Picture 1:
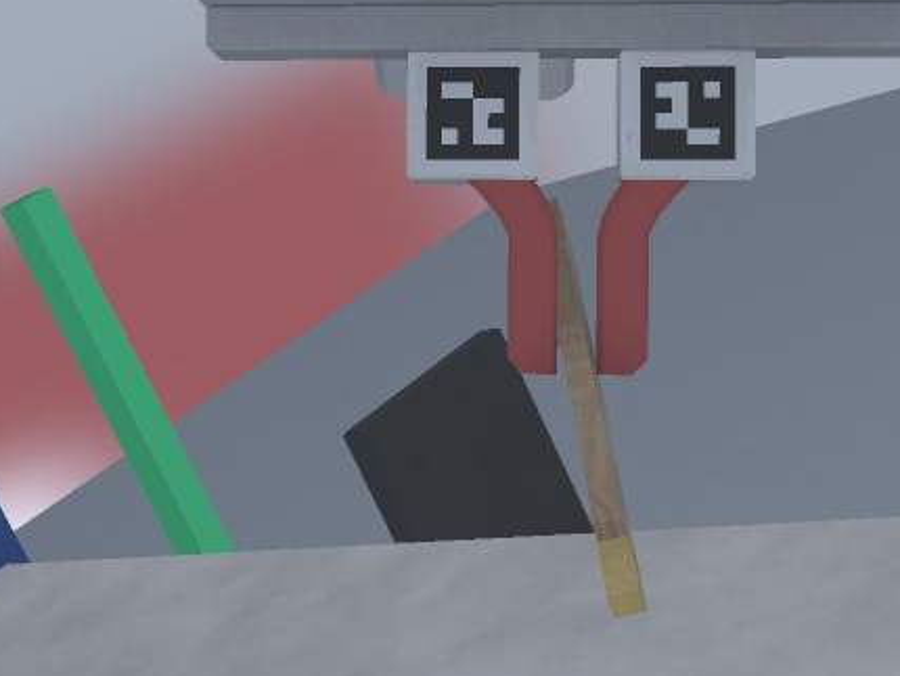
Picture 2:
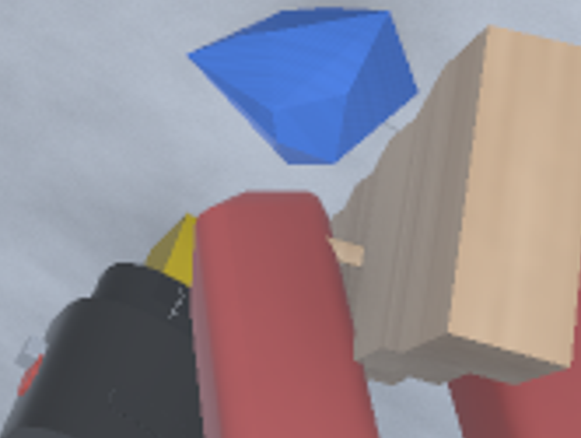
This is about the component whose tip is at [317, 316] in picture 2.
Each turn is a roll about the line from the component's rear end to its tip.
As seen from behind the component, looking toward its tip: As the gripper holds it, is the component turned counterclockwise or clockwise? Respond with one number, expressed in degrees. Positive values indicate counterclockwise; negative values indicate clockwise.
-15
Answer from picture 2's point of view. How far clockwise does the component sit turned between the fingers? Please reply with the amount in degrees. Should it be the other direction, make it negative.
15
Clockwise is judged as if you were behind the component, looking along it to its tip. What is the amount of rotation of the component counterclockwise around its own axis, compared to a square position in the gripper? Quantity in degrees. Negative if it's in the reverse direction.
-15
